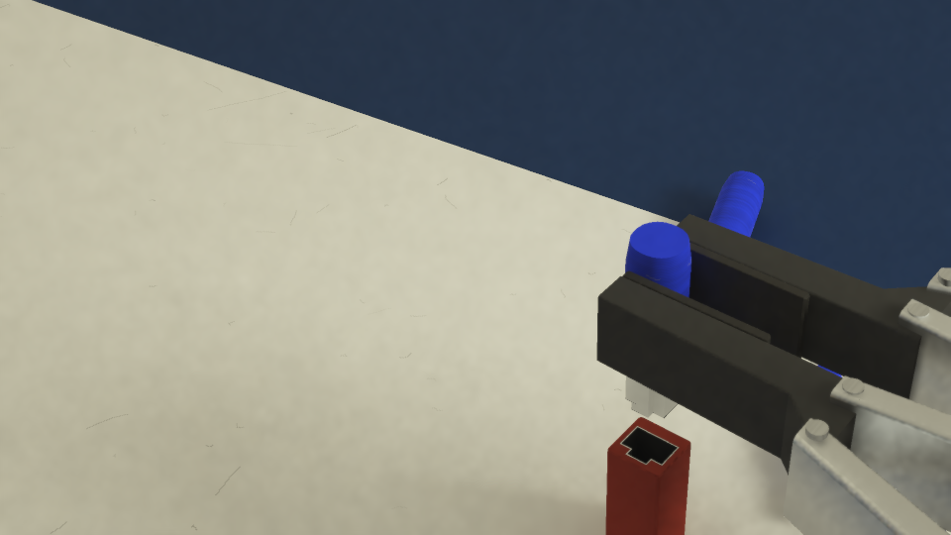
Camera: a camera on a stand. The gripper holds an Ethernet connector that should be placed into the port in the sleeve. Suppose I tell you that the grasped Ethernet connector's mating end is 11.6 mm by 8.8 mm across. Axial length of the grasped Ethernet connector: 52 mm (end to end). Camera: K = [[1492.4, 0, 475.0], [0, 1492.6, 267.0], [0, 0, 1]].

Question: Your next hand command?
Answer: It's lined up and straight, so slide it straight in.
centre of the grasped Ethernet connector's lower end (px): (651, 401)
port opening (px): (649, 445)
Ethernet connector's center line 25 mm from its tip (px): (655, 327)
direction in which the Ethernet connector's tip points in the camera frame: [0.04, 0.78, 0.63]
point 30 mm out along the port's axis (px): (653, 360)
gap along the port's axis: 15.7 mm
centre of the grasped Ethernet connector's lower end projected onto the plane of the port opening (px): (649, 445)
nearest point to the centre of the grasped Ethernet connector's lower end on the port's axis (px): (651, 401)
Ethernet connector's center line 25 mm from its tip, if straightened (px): (655, 327)
